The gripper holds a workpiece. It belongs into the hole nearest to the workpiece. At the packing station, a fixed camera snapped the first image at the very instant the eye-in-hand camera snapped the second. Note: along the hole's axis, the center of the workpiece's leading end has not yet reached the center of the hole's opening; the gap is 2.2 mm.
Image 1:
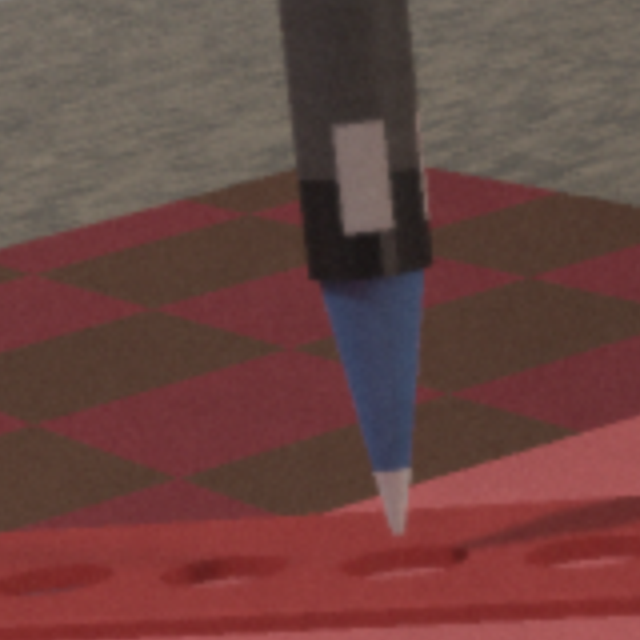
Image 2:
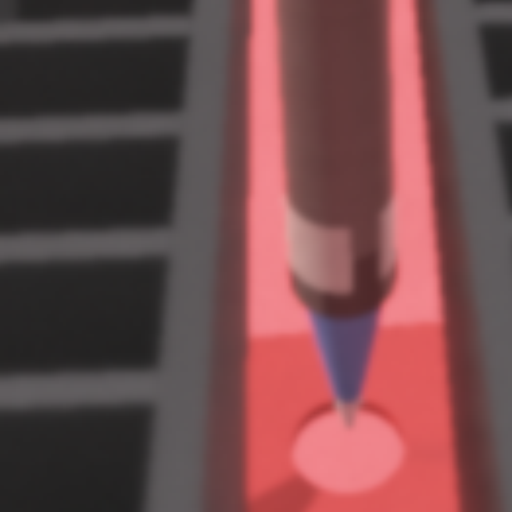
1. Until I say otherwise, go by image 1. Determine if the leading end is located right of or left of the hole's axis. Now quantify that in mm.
0 mm
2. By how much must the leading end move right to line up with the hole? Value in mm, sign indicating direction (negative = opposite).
0
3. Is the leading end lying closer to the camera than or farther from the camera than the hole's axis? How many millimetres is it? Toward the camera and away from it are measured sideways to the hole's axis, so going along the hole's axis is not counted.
0 mm
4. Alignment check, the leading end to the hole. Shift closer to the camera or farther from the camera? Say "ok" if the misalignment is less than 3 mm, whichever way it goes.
ok
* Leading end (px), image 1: (398, 532)
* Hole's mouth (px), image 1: (404, 561)
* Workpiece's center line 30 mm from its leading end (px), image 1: (355, 120)
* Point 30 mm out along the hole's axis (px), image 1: (361, 151)
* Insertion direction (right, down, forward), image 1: [0.12, 0.94, 0.31]
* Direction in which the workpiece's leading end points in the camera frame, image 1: [0.12, 0.94, 0.31]
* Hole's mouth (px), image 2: (347, 444)
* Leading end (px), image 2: (349, 426)
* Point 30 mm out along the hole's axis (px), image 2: (338, 207)
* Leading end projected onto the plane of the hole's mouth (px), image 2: (349, 443)
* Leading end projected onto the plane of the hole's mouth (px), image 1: (401, 561)
